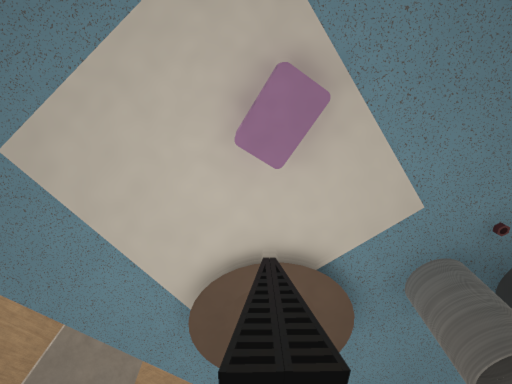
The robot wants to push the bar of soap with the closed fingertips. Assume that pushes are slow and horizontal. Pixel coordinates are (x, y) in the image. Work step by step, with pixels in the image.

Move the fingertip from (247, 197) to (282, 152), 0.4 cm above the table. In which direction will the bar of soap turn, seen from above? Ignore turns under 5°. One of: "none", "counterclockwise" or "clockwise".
Center of mass: (279, 117)
Looking along the push, its line passes 2.3 cm right of the center of mass.
Pushing on the right turns it counterclockwise.
Answer: counterclockwise
